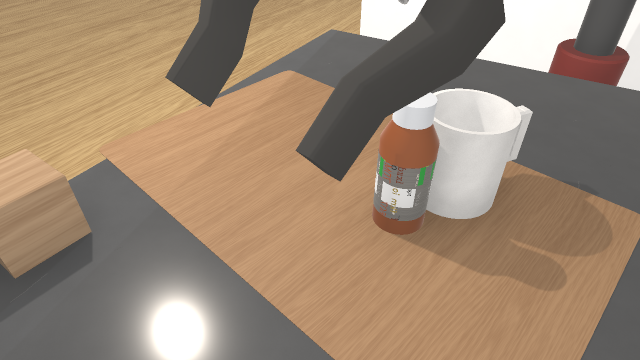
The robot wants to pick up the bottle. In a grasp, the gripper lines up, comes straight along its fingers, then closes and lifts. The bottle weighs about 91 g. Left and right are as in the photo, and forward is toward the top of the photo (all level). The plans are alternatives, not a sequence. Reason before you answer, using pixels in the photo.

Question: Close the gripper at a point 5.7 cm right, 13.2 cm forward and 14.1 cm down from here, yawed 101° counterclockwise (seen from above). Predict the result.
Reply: Open fingertips: (329, 213) and (372, 167)
Their height above the table: 1.2 cm
Way in: clear.
Between the pads: nothing. They close 1.8 cm short of it.
Answer: The fingers miss it, and close on air.

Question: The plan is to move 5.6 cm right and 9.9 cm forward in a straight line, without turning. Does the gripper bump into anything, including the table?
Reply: Path of the gripper's tip: (245, 125) to (365, 37)
Height above the table: 15.3 cm to 15.3 cm
Nothing is in the way.
Answer: No

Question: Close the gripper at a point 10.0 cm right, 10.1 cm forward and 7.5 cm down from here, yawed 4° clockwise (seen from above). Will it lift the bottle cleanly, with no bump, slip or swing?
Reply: Open fingertips: (382, 123) and (468, 166)
Their height above the table: 7.9 cm
Way in: clear.
The fingers overlap it by 3.1 cm from their tips.
Width at the pads: 4.1 cm
Once gripped, the pads press on it about 10° from head-on.
Weight: about 91 g
Center of mass: (404, 170)
The pads can hold that.
Answer: Yes.

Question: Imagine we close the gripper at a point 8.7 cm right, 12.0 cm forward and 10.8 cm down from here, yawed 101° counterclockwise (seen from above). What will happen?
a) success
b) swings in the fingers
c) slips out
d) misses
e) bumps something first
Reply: Open fingertips: (372, 191) and (412, 144)
Their height above the table: 4.5 cm
Way in: a finger hits the mug at (420, 126).
Answer: e

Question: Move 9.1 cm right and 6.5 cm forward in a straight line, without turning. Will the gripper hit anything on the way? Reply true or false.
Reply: Path of the gripper's tip: (245, 125) to (438, 60)
Height above the table: 15.3 cm to 15.3 cm
Nothing is in the way.
Answer: false
